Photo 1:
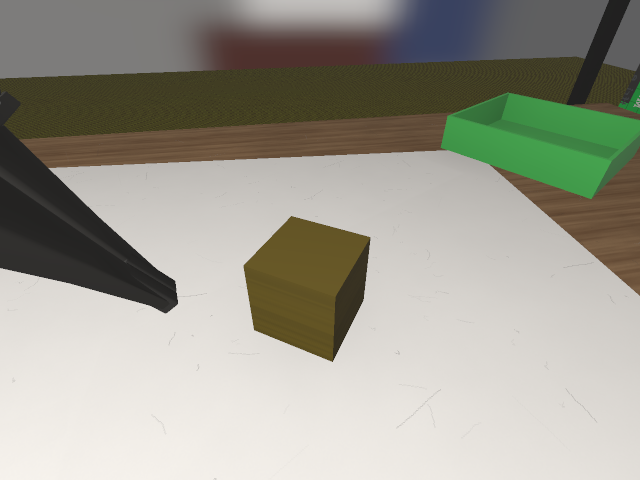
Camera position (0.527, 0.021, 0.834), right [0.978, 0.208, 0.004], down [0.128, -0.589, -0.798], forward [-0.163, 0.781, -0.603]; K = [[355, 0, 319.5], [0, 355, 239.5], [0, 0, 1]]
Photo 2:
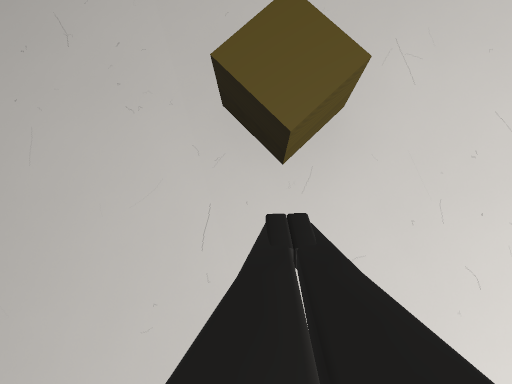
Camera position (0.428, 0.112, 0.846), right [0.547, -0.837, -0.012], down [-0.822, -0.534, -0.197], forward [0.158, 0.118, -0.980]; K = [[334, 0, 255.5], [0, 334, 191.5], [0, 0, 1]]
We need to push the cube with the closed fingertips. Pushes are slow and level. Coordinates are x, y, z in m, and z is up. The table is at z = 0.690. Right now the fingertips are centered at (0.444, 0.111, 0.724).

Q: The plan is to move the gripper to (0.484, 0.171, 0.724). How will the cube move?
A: It slides, and turns clockwise by about 15° (seen from above).

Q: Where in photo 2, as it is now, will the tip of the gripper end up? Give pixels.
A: (213, 59)

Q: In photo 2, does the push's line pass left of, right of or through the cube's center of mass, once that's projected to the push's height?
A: Left of it

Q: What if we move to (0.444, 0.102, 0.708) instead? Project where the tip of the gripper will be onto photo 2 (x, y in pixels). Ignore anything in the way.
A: (301, 237)

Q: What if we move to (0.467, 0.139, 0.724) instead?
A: (256, 134)

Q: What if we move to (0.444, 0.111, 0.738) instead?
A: (290, 217)

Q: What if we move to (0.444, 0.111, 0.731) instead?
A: (288, 219)

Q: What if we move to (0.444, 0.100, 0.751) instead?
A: (325, 232)

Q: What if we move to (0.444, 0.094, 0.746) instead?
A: (341, 245)

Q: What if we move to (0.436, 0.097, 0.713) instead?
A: (303, 262)
